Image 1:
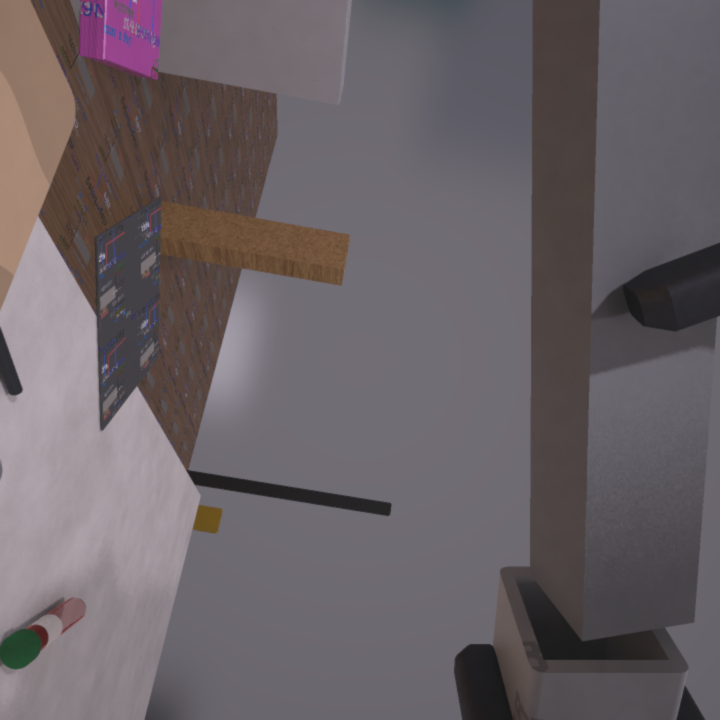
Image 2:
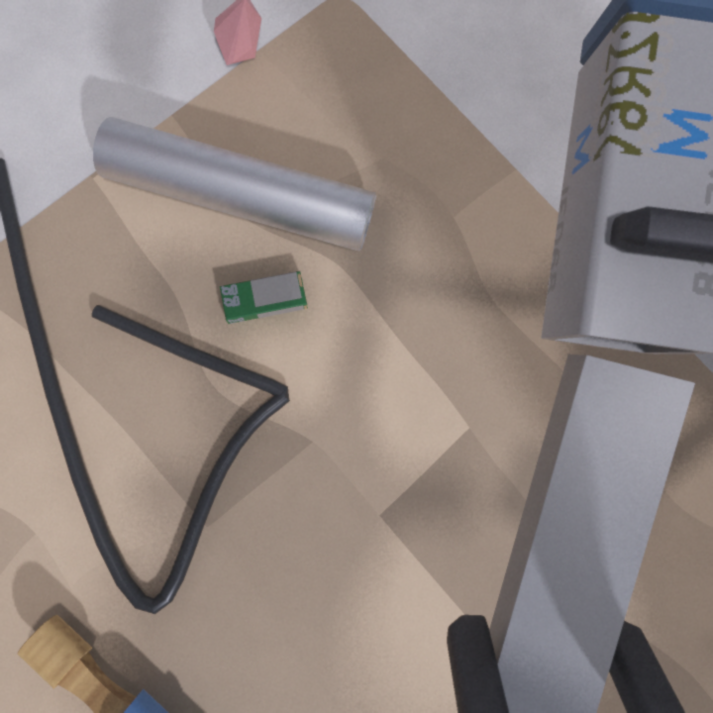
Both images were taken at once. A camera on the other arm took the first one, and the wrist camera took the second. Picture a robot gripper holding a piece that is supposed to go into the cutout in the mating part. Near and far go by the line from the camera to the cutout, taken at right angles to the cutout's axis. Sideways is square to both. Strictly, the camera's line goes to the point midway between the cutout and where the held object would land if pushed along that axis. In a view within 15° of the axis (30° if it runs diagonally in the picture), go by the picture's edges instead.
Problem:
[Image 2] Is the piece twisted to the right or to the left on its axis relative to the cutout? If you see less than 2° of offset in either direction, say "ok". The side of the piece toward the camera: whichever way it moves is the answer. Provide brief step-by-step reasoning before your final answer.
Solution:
Across its tip, its midline runs from (576, 354) to (675, 380)
Matched to the cutout, that would run from (578, 354) to (672, 379)
So it's rolled about 9° to the left
=> left

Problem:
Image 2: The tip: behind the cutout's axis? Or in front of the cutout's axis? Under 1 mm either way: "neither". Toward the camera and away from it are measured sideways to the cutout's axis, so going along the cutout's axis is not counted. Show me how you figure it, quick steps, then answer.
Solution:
Image 2: tip at (625, 367), cutout at (619, 345)
Image 1: tip at (605, 596), cutout at (584, 613)
Let g be the gap along the axis, d the offset away from image 2's camera, and s the offset to the right in image 2
s ≈ 1.2 mm
In image 2 it looks 2.9 mm out along the axis: 1.0 g + 0.07 d = 2.9
In image 1 it looks 2.0 mm across the axis (right is positive): -0.66 d + 0.75 s = 2.0
Solving: g = 3.0 mm, d = -1.7 mm
=> in front

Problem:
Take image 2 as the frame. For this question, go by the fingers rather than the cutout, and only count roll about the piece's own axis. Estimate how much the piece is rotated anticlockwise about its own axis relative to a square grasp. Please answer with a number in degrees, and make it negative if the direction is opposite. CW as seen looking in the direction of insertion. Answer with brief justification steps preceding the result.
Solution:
Across its tip, its midline runs from (576, 354) to (675, 380)
Square in the fingers, that would run from (579, 354) to (672, 379)
So it's rolled about 10° anticlockwise
=> 10

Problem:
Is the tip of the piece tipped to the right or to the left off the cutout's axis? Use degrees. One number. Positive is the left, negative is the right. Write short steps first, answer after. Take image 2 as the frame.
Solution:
Tip at (625, 367)
30 mm back along its center line: (564, 576)
If it were straight, that would be at (594, 587)
The difference has a component of 31.7 px to the left
At about 7.99 px/mm, that's 31.7 / 7.99 = 4.0 mm
Its rear end leans asin(4.0 / 30) = 8° that way, so its tip points to the right
=> -8
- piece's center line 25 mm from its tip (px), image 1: (613, 393)
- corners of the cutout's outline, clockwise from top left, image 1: (513, 575), (619, 575), (669, 660), (543, 660)
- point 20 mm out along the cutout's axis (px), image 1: (607, 468)
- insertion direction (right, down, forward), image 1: [0.00, 0.94, 0.34]
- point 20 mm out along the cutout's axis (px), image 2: (599, 488)
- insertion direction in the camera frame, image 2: [0.14, -0.99, 0.00]
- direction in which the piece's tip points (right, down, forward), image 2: [0.26, -0.96, -0.06]
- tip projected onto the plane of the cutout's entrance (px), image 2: (628, 345)
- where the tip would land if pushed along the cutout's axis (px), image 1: (602, 616)

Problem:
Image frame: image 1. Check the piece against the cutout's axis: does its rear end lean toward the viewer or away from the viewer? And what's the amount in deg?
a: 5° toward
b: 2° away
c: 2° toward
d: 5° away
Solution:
d

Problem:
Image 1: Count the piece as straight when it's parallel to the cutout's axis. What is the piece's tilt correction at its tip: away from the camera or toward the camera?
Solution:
The tip needs 5° away from the camera.
